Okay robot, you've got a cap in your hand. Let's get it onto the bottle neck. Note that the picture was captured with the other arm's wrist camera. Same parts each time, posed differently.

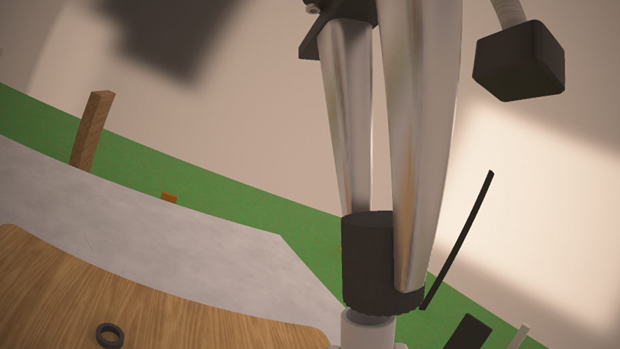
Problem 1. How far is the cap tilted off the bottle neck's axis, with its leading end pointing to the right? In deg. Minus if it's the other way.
1

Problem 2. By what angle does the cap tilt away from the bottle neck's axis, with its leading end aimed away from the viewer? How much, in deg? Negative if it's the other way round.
2

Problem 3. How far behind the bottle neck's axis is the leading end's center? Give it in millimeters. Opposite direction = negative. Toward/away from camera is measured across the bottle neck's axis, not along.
-2.0

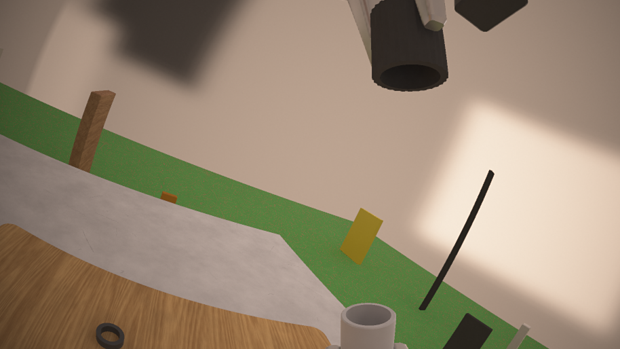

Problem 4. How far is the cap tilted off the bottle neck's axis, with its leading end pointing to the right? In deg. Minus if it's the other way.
0

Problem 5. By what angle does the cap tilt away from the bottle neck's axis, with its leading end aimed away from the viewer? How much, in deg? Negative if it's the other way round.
-6

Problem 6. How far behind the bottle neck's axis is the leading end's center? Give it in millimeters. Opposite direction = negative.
5.6

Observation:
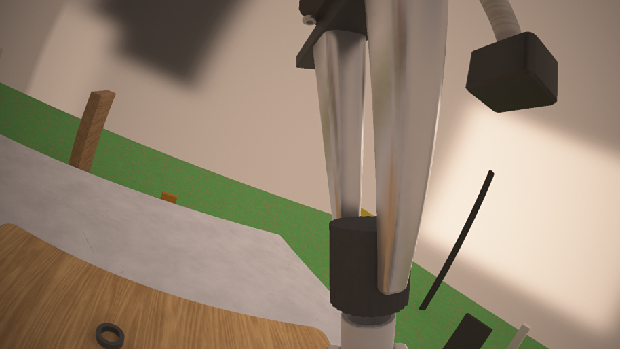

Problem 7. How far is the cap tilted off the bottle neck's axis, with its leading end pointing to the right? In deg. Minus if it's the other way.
0

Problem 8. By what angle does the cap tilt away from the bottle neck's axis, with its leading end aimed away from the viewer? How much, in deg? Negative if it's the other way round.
0

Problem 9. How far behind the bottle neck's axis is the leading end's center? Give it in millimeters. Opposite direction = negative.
0.0
